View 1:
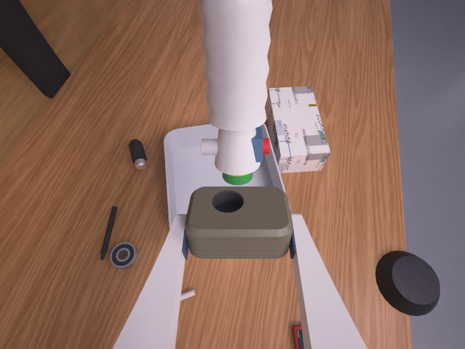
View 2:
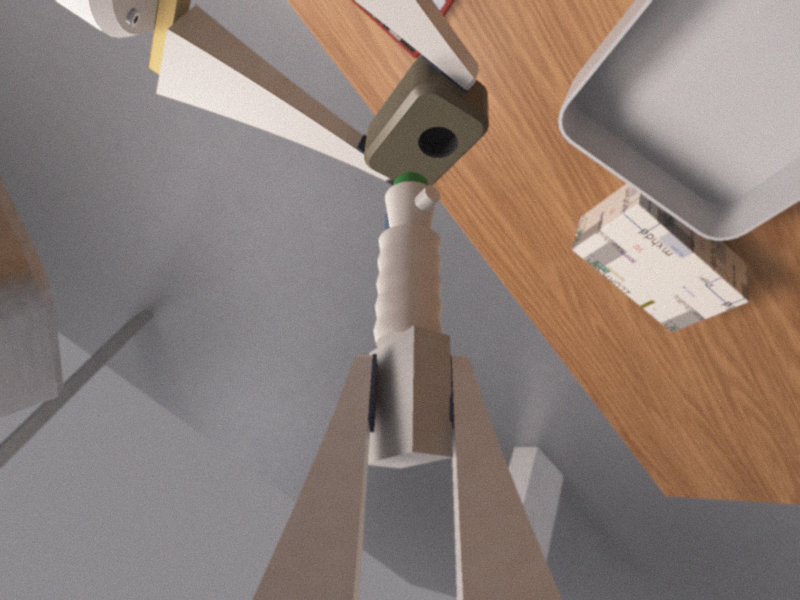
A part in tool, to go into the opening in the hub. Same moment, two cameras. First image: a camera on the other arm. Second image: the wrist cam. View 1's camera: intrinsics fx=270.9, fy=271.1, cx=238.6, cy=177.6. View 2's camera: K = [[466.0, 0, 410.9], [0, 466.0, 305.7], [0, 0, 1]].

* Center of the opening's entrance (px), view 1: [227, 201]
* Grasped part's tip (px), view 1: [237, 176]
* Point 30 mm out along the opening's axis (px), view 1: [225, 139]
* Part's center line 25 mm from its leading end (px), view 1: [236, 109]
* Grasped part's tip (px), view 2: [411, 183]
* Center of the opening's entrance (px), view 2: [438, 142]
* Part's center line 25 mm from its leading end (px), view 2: [409, 249]
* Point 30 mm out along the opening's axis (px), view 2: [435, 213]
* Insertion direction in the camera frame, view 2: [0.06, -0.88, 0.47]
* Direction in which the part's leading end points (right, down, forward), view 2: [0.02, -0.89, 0.45]
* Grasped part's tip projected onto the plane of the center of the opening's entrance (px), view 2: [414, 141]
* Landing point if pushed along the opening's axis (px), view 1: [237, 212]
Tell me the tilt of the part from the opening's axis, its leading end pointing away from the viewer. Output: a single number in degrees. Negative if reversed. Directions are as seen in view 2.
-1
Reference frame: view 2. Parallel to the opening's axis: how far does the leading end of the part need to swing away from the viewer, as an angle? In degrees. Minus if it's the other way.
1
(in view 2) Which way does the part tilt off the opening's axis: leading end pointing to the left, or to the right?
Left
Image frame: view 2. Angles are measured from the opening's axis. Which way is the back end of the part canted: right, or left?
It's canted right.
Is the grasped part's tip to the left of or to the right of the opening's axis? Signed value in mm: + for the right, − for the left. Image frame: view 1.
4.0
